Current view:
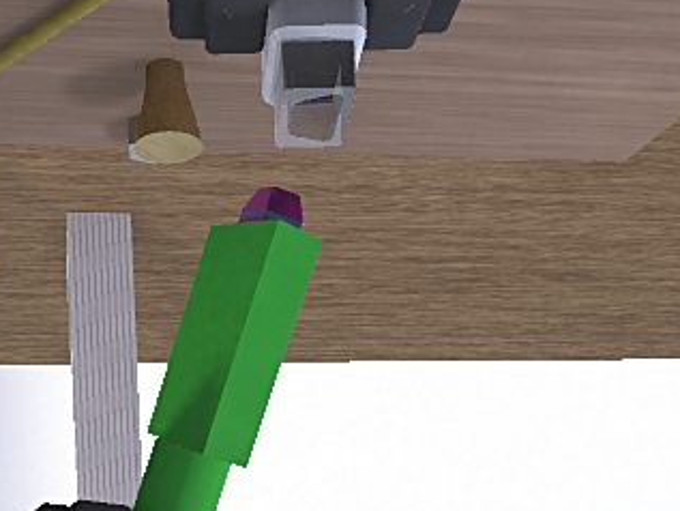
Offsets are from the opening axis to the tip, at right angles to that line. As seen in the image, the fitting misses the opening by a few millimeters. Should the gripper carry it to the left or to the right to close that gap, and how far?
To the right, 5.3 mm

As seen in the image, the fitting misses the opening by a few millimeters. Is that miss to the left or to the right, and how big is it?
To the left, 5.3 mm

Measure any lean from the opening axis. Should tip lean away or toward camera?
away

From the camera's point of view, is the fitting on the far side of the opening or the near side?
The near side

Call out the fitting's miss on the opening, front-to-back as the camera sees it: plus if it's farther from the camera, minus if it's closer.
-3.0 mm

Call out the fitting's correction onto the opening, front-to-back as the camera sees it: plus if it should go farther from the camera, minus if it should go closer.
+3.0 mm

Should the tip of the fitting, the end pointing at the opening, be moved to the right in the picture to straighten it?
No

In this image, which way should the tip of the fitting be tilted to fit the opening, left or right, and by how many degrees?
Left, 21 degrees

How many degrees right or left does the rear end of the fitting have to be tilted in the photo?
21° right.
